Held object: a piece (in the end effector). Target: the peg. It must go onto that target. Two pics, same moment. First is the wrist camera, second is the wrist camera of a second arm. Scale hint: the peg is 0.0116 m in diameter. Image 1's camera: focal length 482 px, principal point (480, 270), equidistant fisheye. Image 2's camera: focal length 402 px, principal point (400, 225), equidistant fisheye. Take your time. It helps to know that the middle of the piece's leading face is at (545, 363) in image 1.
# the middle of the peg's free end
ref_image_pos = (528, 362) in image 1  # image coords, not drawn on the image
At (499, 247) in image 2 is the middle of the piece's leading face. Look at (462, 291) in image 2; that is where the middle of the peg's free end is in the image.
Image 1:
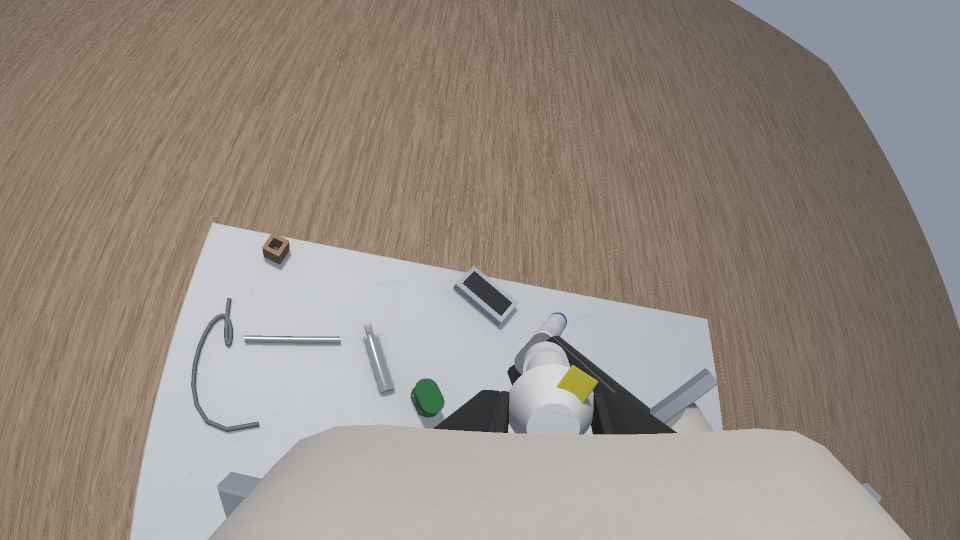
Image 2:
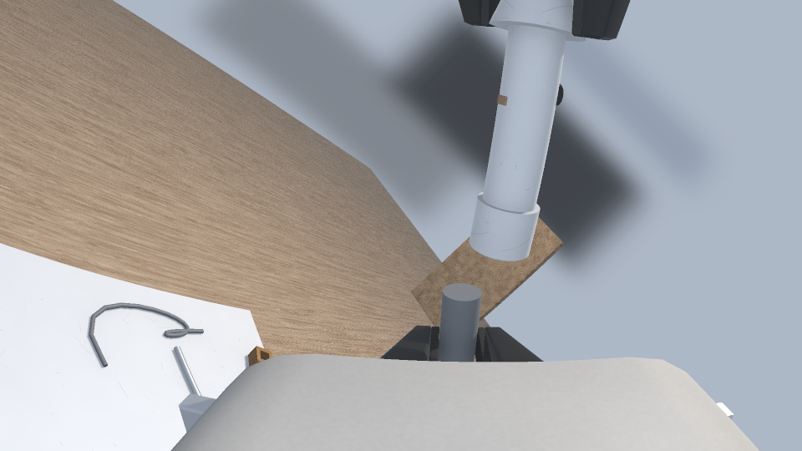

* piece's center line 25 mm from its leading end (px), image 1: (547, 378)
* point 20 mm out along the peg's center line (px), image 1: (520, 372)
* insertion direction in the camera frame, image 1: [0.24, -0.01, 0.97]
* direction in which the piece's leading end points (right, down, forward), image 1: [0.11, -0.02, 0.99]
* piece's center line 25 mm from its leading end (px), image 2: (517, 157)
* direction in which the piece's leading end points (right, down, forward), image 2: [-0.10, 0.91, 0.39]
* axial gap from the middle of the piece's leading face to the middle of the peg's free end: 15.4 mm
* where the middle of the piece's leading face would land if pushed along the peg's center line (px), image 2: (493, 297)
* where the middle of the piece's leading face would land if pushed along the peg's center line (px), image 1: (549, 355)
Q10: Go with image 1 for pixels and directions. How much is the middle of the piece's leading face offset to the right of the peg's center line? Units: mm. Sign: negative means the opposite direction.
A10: 8.8
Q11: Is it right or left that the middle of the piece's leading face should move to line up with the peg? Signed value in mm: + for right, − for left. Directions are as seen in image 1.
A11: -8.8
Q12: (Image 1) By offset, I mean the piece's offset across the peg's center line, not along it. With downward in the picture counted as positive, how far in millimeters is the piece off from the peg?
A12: -3.1 mm
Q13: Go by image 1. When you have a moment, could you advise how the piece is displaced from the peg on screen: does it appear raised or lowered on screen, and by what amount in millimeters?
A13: Raised, 3.1 mm
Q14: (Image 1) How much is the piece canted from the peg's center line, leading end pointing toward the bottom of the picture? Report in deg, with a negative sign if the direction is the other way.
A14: -1
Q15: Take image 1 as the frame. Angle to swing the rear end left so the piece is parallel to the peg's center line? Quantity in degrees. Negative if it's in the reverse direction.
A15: 8
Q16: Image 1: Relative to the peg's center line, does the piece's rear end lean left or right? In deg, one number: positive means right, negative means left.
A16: 8
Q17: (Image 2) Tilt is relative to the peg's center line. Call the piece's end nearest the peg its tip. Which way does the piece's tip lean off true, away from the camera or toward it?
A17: Away
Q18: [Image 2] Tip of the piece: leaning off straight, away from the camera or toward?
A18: Away
